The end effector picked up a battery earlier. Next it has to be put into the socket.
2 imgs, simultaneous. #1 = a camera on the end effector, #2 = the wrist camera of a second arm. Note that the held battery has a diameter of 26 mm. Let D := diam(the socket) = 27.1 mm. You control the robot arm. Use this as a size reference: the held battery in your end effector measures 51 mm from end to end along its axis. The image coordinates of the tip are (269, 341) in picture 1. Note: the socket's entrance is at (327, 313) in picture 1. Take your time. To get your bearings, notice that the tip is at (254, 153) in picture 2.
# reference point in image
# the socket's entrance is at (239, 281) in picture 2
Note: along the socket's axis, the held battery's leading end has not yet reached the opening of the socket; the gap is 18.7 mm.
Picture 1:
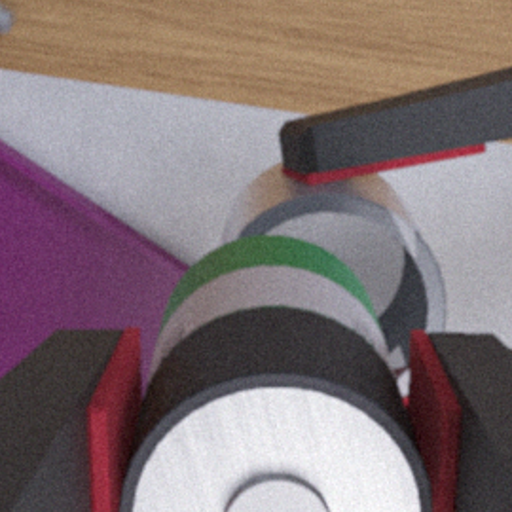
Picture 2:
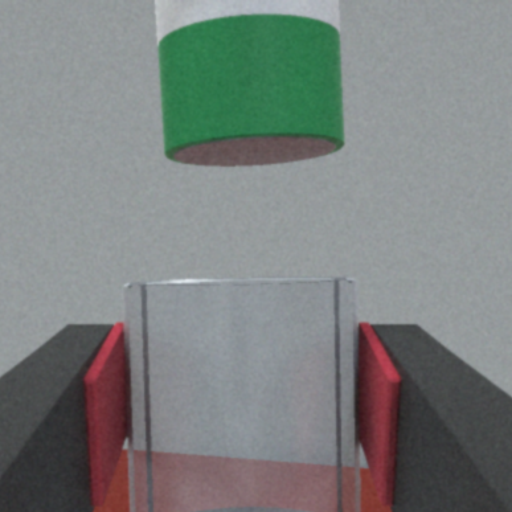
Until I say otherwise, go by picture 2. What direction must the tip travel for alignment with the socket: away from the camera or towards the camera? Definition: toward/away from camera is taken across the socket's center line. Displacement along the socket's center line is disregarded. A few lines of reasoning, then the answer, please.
Picture 2: tip at (254, 153), socket at (239, 281)
Picture 1: tip at (269, 341), socket at (327, 313)
Let g be the gap along the axis, d the offset away from picture 2's camera, and s the offset to the right in picture 2
s ≈ 2.5 mm
In picture 2 it looks 18.4 mm out along the axis: 1.0 g - 0.03 d = 18.4
In picture 1 it looks -7.3 mm across the axis (right is positive): -1.0 d + 0.01 s = -7.3
Solving: g = 18.6 mm, d = 7.3 mm
Answer: towards

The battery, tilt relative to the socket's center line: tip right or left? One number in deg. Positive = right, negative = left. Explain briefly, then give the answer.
Tip at (254, 153)
20 mm back along its center line: (247, 10)
If it were straight, that would be at (251, 11)
The difference has a component of 4.3 px left
At about 7.0 px/mm, that's 4.3 / 7.0 = 0.6 mm
Its rear end leans asin(0.6 / 20) = 2° that way, so its tip points right
Answer: 2
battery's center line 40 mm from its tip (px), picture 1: (275, 474)
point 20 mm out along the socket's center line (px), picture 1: (334, 355)
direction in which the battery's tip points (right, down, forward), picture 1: [-0.03, -0.37, 0.93]
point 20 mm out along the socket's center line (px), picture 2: (236, 134)
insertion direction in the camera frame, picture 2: [0.02, 1.00, 0.07]
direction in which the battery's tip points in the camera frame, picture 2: [0.05, 0.99, 0.09]
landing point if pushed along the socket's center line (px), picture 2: (257, 283)
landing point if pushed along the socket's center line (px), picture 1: (270, 303)

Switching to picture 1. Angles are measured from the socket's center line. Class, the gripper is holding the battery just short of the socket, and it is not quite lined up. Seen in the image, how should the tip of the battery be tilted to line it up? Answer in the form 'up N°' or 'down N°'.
down 2°

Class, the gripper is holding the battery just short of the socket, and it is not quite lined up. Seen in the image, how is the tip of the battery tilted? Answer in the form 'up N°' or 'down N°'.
up 2°

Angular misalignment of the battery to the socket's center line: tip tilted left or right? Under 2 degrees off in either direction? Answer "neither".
neither
